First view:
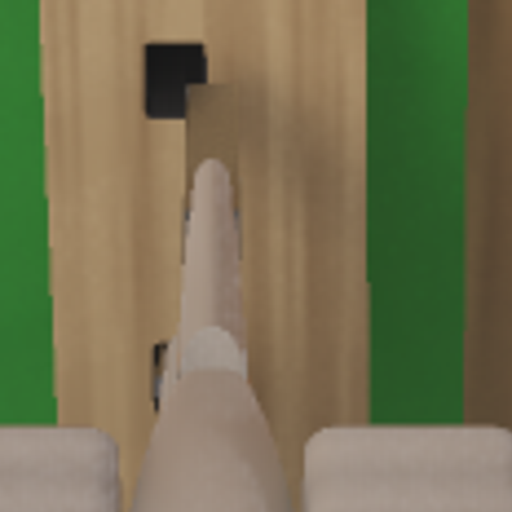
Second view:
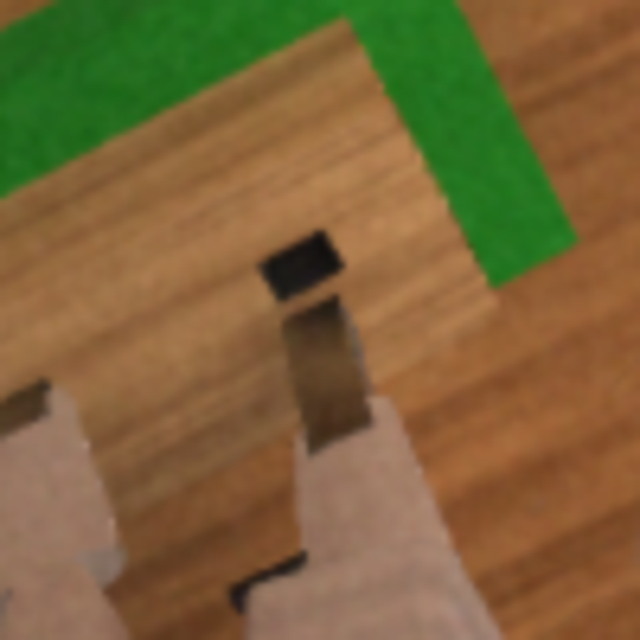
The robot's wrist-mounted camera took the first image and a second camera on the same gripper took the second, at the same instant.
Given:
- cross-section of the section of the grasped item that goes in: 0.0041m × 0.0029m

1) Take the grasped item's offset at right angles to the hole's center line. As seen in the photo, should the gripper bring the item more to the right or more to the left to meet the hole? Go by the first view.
It should bring it more to the left.
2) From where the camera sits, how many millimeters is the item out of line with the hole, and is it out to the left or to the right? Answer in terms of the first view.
2.1 mm, to the right
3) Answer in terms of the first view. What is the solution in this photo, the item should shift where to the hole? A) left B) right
A
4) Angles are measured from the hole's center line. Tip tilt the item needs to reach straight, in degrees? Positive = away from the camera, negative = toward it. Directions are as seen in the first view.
+3.9°
